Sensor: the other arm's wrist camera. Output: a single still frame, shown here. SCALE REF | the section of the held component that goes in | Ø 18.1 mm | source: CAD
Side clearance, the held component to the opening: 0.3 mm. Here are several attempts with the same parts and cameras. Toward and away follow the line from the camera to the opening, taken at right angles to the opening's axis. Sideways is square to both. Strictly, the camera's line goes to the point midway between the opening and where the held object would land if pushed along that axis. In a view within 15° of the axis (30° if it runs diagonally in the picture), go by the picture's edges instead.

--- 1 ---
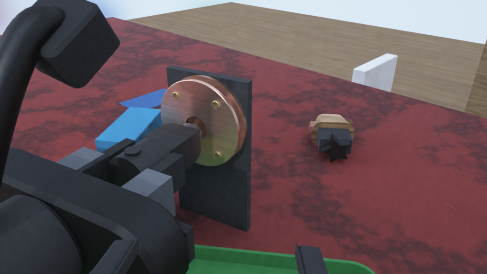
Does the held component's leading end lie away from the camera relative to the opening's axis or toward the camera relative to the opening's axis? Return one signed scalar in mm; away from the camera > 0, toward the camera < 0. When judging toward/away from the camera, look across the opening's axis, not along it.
+1.6
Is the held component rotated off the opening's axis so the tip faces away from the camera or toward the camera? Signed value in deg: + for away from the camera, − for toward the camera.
0
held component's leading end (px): [195, 131]
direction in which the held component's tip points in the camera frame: [0.47, -0.42, 0.77]

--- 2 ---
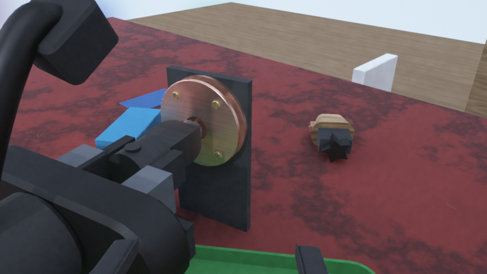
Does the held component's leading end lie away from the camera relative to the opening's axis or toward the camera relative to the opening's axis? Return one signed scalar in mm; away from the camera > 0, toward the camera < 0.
0.0
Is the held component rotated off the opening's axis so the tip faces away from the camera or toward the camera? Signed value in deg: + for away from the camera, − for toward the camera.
0
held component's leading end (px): [196, 128]
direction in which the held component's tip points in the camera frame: [0.47, -0.42, 0.77]

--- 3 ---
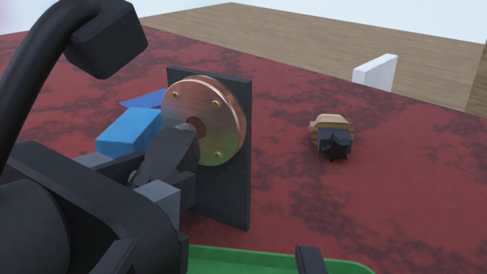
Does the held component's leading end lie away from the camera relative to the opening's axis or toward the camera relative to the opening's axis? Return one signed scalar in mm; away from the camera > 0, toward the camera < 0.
+0.3
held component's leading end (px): [189, 128]
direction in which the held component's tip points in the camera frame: [0.29, -0.68, 0.67]

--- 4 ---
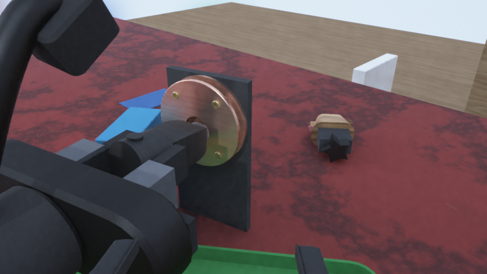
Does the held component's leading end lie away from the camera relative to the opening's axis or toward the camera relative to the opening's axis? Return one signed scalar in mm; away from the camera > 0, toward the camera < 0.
-5.1
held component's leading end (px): [203, 131]
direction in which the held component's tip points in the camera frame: [0.55, -0.29, 0.78]

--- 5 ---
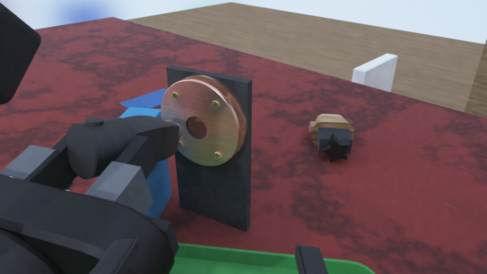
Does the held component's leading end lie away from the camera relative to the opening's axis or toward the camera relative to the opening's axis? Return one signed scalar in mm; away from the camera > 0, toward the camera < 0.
-3.9
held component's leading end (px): [177, 131]
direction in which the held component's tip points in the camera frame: [0.60, -0.16, 0.78]

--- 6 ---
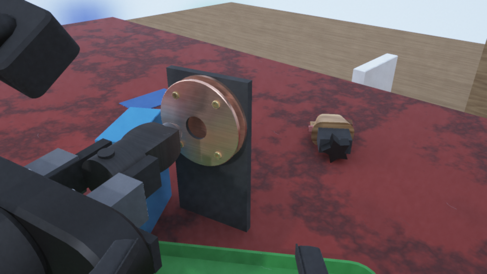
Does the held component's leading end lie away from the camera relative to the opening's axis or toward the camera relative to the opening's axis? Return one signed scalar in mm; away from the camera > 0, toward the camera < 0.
+7.6
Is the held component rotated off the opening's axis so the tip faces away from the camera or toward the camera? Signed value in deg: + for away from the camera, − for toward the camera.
-2
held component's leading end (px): [176, 130]
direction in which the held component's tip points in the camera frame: [0.49, -0.44, 0.75]

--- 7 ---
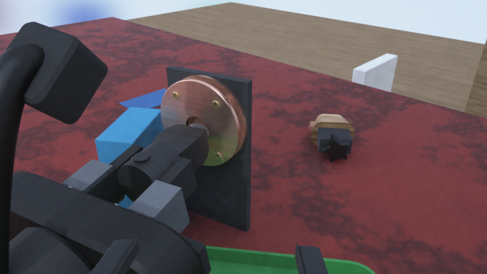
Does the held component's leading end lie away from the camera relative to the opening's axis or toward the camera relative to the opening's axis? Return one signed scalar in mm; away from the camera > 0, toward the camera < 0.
-4.1
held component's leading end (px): [202, 130]
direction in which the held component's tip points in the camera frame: [0.45, -0.48, 0.75]

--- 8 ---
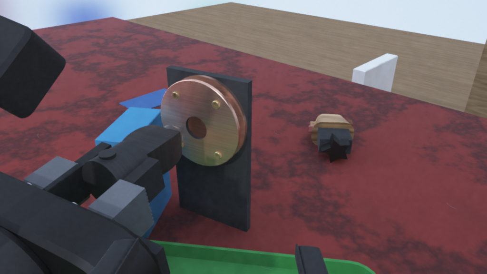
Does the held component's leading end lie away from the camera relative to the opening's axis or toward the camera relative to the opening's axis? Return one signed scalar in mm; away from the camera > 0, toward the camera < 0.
+5.8
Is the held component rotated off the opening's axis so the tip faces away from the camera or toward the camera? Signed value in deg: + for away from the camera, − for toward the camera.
0
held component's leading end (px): [177, 133]
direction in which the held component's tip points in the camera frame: [0.47, -0.42, 0.77]
